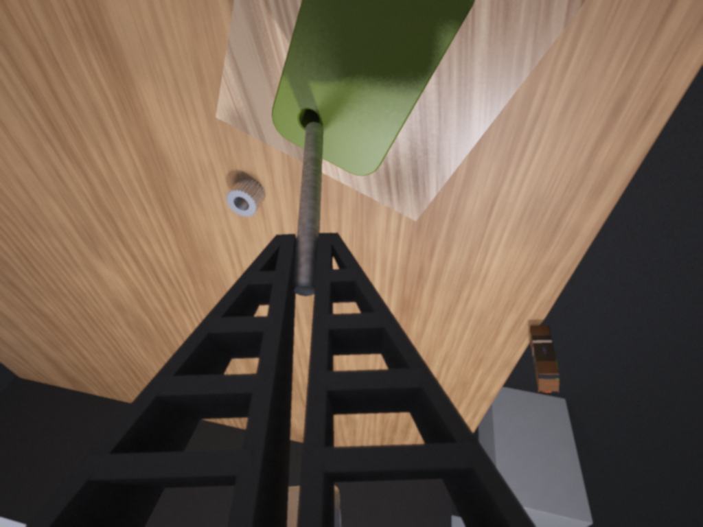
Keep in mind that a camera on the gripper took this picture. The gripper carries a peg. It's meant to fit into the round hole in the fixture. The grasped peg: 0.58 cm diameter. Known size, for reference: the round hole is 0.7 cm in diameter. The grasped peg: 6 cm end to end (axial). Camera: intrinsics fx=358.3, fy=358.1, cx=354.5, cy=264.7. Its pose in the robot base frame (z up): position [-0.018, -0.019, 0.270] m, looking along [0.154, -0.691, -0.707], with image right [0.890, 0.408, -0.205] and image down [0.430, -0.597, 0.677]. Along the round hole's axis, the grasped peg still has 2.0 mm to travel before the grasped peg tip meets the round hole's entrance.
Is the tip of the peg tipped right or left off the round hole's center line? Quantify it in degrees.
Left, 13°

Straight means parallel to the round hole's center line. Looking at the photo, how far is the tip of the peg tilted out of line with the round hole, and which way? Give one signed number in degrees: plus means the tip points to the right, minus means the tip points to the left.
-13°

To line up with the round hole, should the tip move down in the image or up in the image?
Up

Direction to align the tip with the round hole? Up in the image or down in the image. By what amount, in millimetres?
Up, 2 mm

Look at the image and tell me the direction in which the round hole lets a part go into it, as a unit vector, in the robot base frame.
[0.00, 0.00, -1.00]

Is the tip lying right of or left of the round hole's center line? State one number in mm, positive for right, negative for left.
+2

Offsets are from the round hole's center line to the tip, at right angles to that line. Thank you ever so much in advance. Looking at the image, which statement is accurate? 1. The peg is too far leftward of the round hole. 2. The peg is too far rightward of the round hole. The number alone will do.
2

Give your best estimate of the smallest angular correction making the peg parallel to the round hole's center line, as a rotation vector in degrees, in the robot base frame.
[-5, -17, 0]

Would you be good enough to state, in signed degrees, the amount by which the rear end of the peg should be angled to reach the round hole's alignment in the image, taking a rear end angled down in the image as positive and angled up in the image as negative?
-12°

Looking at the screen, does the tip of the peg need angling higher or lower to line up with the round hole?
Lower

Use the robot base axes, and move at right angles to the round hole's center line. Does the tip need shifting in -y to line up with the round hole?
No
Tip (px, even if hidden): (314, 129)
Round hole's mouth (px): (308, 120)
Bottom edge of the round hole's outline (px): (309, 130)
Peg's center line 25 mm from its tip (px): (311, 183)
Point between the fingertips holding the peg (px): (308, 238)
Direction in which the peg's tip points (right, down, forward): [-0.03, -0.83, 0.56]
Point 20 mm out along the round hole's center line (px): (288, 147)
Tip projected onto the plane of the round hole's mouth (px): (316, 126)
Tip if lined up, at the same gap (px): (307, 122)
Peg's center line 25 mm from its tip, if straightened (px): (288, 166)
